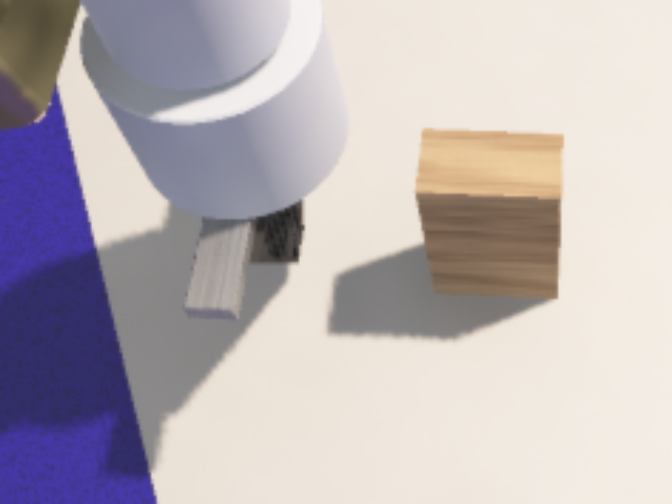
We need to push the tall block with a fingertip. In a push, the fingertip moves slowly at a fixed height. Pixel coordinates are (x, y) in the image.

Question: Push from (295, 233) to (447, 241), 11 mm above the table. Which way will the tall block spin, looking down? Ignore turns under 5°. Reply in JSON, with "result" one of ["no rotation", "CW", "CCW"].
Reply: {"result": "no rotation"}
